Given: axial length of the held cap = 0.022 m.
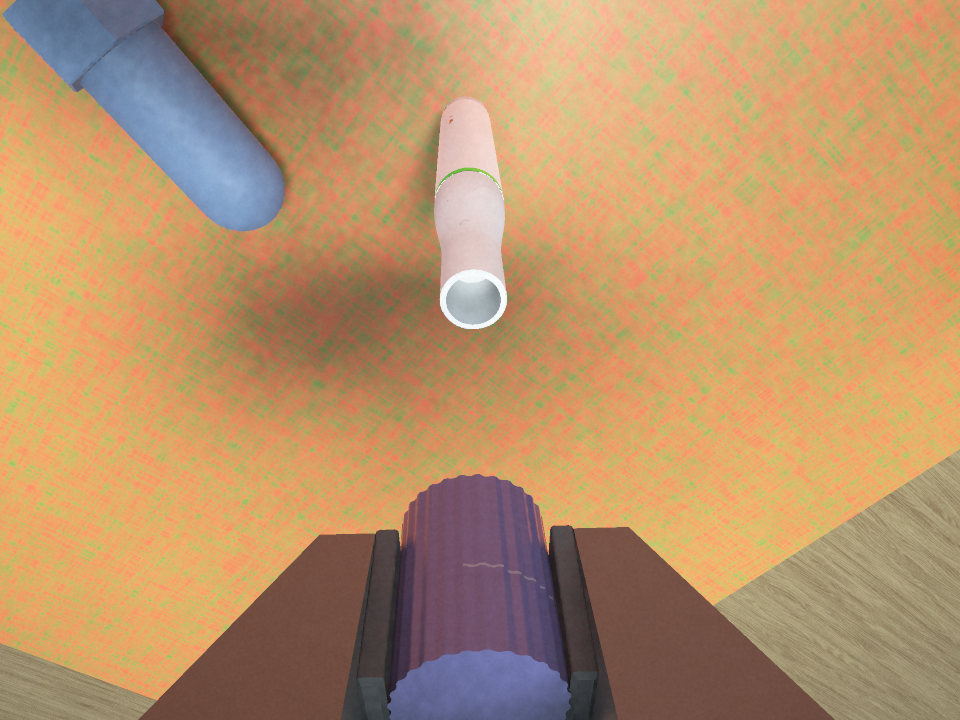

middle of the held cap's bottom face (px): (472, 527)
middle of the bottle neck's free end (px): (473, 300)
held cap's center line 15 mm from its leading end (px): (477, 636)
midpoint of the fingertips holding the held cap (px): (475, 554)
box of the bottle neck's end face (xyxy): [440, 270, 507, 329]
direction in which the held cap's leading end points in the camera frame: [-0.04, -0.52, 0.85]
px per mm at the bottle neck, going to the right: 5.9
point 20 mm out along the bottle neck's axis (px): (476, 366)
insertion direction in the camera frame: [-0.03, -0.55, 0.84]
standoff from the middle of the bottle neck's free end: 43.5 mm
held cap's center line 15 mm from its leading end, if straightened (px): (475, 639)
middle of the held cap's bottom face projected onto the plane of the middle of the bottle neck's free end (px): (467, 339)

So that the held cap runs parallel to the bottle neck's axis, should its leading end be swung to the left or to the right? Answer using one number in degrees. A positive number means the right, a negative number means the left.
0.6

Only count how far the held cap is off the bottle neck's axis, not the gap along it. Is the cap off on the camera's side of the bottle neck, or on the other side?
the other side

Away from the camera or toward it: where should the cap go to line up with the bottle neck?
Toward it

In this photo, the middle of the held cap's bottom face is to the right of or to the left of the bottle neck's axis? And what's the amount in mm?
1.3 mm left

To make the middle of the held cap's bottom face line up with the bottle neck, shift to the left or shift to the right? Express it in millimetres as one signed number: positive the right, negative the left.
1.3

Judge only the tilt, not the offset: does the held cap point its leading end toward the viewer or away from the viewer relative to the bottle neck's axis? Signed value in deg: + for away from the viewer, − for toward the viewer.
1.4
